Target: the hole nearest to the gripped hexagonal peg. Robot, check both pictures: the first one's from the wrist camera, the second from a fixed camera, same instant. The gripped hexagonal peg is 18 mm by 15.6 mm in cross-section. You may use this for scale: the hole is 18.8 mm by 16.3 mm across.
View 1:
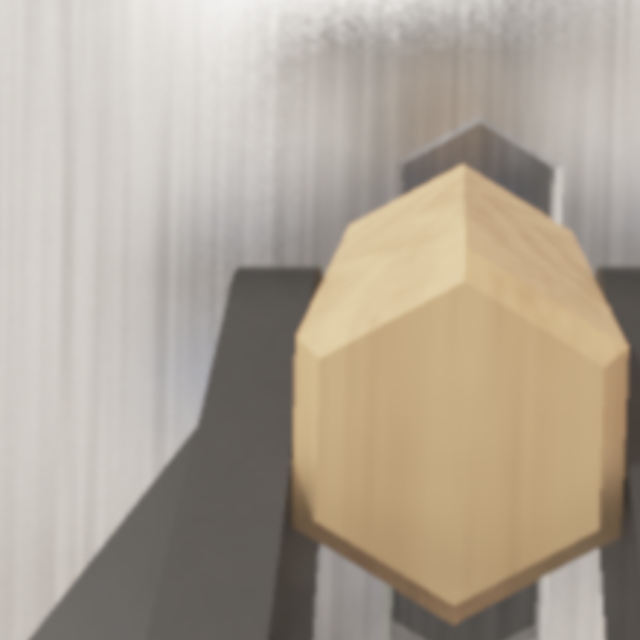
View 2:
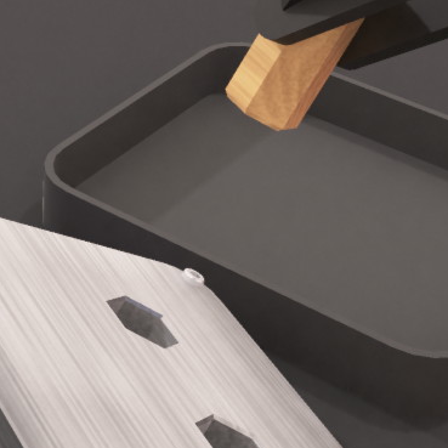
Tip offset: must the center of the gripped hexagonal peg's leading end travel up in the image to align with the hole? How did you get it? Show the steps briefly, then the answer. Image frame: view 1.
Tip at (459, 289), hole at (477, 211)
Gap along the axis ≈ 55.3 mm
Pushed straight in, it lands at (456, 191)
Its miss has a component of 20.3 px up in the image
Scale that way ≈ 9.39 px/mm
Offset = 20.3 / 9.39 = 2.2 mm
Final answer: No
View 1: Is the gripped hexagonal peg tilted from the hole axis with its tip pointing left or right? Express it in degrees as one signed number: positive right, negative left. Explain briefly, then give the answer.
Tip at (459, 289)
30 mm back along its center line: (459, 396)
If it were straight, that would be at (462, 398)
The difference has a component of 3.2 px left
At about 19.26 px/mm, that's 3.2 / 19.26 = 0.2 mm
Its tail end leans asin(0.2 / 30) = 0° that way
Final answer: 0
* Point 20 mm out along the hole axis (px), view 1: (481, 241)
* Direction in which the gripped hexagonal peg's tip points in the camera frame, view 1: [0.00, -0.04, 1.00]
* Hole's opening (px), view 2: (144, 321)
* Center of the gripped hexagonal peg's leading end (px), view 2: (258, 113)
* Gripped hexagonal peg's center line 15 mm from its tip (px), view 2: (293, 55)
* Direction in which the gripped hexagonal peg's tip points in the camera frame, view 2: [-0.47, 0.84, 0.27]
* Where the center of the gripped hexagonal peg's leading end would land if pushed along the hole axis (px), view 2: (133, 314)
